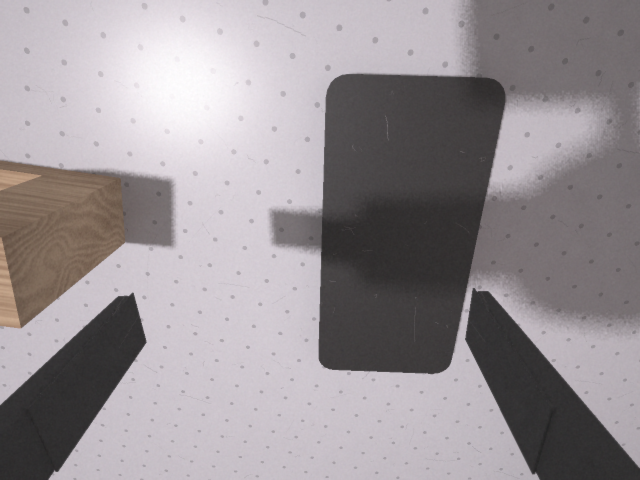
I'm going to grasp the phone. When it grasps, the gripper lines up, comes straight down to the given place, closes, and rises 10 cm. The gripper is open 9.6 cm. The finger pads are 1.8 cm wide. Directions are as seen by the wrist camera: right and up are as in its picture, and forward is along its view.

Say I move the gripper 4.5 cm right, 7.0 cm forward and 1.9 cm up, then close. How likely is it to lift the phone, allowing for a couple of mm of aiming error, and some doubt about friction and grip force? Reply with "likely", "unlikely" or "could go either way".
likely

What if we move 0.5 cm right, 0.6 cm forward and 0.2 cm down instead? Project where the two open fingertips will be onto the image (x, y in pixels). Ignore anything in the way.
[166, 320] and [478, 317]

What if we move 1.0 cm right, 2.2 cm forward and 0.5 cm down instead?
[198, 318] and [473, 315]
